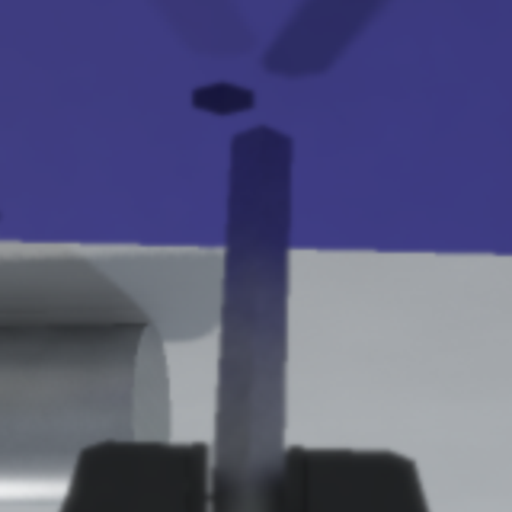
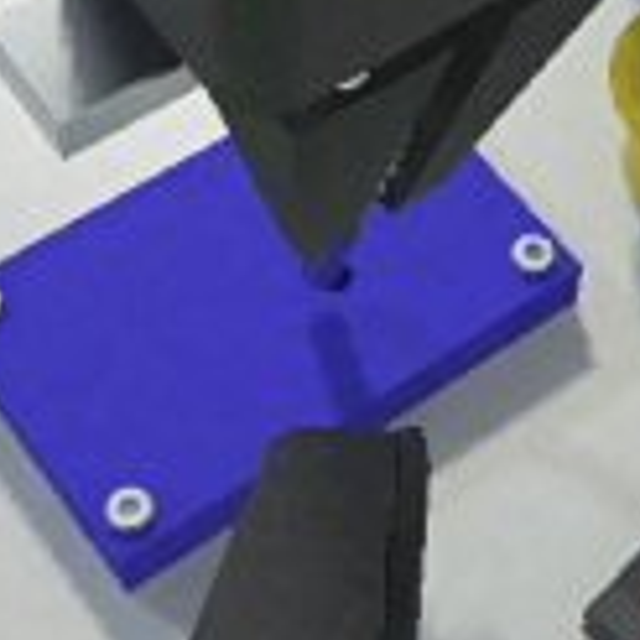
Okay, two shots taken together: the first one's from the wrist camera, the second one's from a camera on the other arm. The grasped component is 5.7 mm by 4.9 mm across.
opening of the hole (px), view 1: (222, 99)
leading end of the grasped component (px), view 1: (261, 146)
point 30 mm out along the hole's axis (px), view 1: (209, 445)
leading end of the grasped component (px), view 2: (319, 274)
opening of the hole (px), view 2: (335, 276)
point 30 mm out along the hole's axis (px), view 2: (330, 159)
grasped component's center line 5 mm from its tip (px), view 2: (324, 263)
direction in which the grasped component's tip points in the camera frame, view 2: [-0.25, 0.30, 0.92]
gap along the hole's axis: 4.7 mm
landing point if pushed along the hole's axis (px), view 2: (320, 291)
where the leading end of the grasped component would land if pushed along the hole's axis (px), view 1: (263, 95)
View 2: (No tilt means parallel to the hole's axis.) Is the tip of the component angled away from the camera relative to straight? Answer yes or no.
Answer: yes
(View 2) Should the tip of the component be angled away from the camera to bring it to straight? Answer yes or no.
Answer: no
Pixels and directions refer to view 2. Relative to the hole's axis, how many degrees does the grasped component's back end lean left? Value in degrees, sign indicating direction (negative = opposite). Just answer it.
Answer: -9.9
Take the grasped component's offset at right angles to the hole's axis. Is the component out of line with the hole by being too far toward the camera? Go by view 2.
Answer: Yes
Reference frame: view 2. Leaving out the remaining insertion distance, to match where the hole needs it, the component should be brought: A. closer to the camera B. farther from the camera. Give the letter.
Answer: B
